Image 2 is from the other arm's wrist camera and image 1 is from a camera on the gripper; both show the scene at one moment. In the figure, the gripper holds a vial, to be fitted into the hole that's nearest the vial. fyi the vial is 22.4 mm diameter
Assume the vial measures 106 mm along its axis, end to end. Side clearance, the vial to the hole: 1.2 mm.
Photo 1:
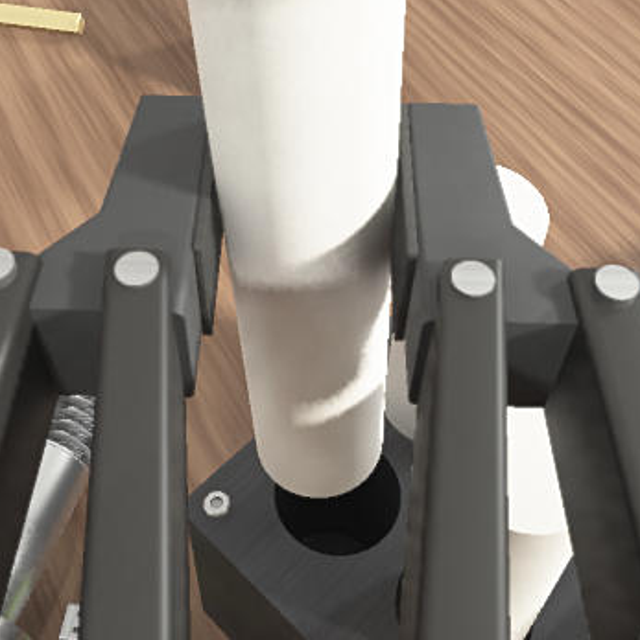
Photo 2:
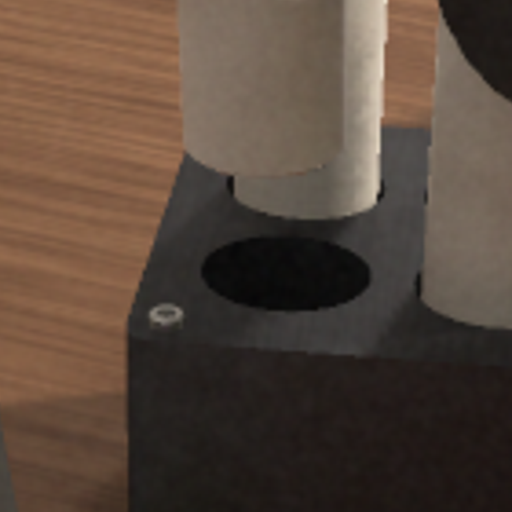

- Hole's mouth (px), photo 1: (337, 493)
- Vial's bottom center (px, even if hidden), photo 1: (319, 440)
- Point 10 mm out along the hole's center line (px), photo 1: (339, 469)
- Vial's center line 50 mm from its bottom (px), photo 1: (310, 269)
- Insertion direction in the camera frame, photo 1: [-0.02, 0.67, 0.74]
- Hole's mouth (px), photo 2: (286, 272)
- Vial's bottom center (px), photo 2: (264, 146)
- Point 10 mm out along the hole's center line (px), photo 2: (288, 209)
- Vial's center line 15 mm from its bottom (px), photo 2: (262, 45)
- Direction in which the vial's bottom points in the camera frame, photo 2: [-0.03, 0.82, 0.58]
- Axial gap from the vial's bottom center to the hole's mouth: 20.4 mm
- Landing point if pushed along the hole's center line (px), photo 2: (262, 278)
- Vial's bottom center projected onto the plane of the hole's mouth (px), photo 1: (316, 491)
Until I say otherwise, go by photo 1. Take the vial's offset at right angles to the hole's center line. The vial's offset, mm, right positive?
-4.1 mm
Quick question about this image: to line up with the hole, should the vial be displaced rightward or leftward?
It should be displaced rightward.
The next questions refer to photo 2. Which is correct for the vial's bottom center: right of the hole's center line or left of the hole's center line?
Left
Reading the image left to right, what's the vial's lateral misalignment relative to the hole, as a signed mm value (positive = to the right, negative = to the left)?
-3.5 mm
